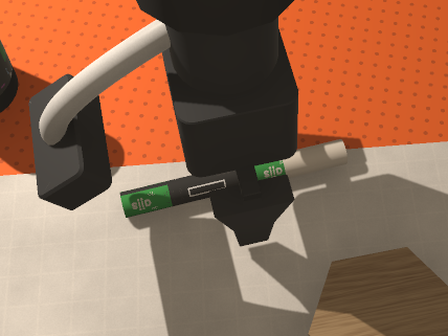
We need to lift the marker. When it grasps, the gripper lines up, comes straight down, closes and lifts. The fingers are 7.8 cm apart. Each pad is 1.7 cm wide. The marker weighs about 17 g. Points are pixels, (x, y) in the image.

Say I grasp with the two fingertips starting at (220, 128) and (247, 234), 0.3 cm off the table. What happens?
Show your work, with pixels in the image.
Way in: clear.
The fingers overlap it by 1.3 cm from their tips.
Width at the pads: 1.5 cm
Once gripped, the pads press on it head-on.
Weight: about 17 g
Center of mass: (236, 177), 0.2 cm horizontally from the middle of where it's gripped
The pads can hold that.
Answer: It's held firmly, and lifts cleanly.
